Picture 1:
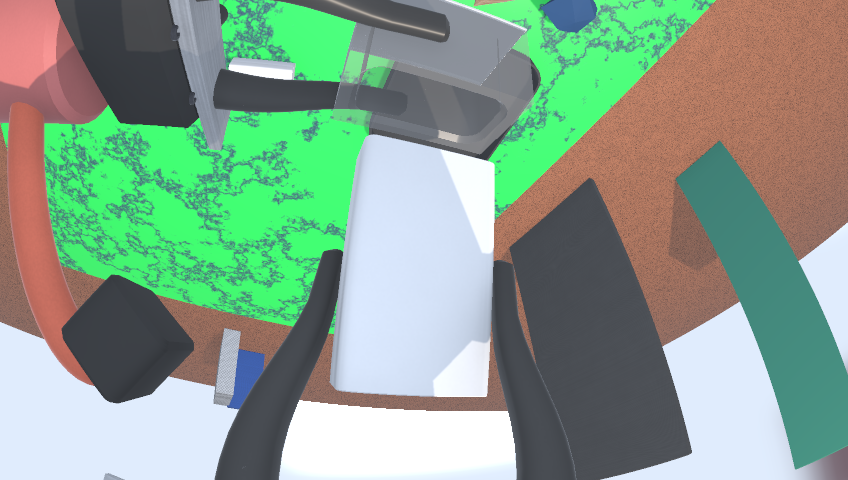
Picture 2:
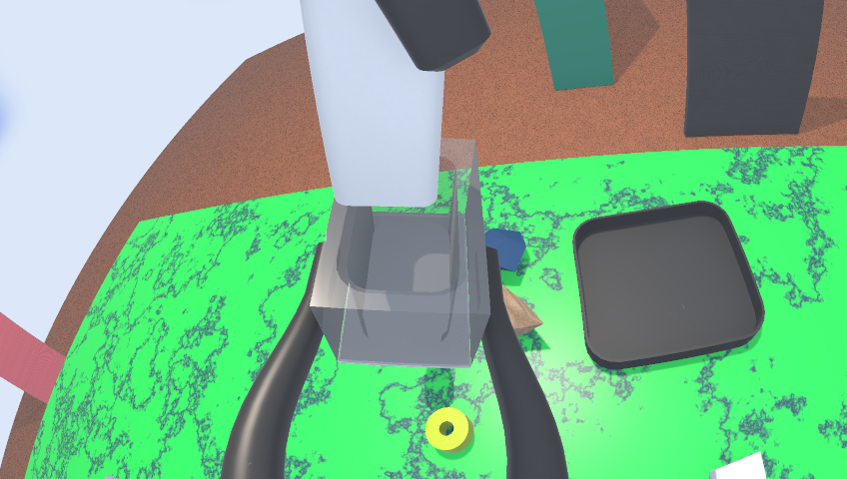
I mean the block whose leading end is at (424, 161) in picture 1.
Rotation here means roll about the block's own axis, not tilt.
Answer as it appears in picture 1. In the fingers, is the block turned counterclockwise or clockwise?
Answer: clockwise
